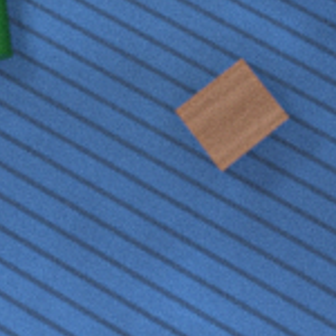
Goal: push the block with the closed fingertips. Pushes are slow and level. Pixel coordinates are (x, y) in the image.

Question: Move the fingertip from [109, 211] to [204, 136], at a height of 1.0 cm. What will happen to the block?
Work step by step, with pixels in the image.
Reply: In the image, it goes mostly right.
The center of mass is at [231, 115].
The push's line passes through the center of mass.
Pushing right, through the center of mass, slides it with almost no turn.
Answer: It slides along with almost no turn.
